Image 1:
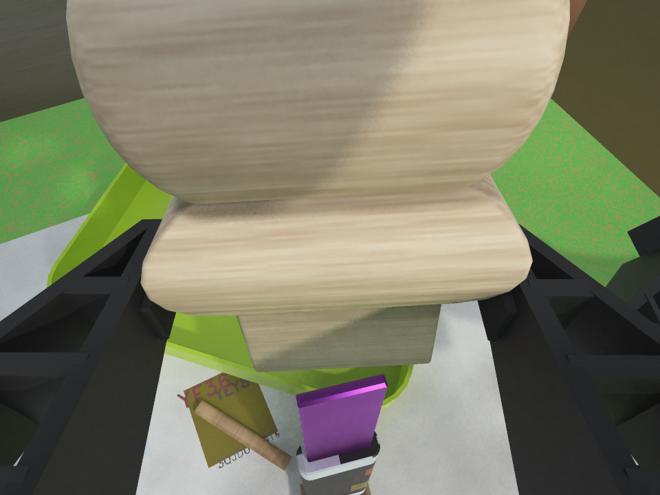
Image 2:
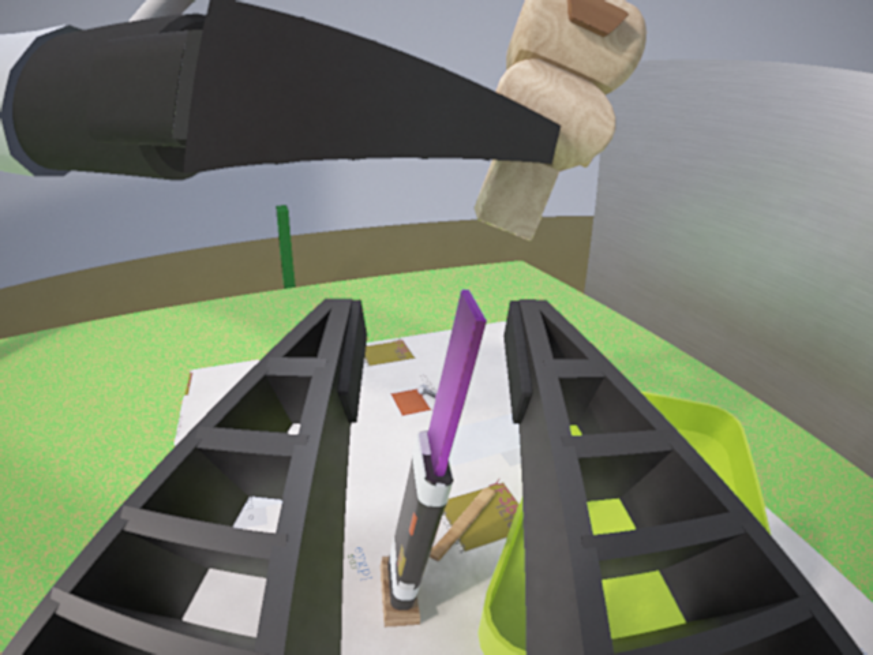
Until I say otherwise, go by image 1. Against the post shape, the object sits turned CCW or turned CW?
CW
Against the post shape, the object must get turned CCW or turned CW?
CCW
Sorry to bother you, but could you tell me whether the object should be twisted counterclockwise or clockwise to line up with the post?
Counterclockwise
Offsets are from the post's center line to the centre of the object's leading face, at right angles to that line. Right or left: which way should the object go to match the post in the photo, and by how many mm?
Right, 0.9 mm
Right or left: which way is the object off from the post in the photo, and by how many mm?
Left, 0.9 mm
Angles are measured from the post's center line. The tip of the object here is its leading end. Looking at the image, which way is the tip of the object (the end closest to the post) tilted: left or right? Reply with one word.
right
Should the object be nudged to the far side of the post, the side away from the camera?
No
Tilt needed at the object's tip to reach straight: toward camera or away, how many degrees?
Away, 8°
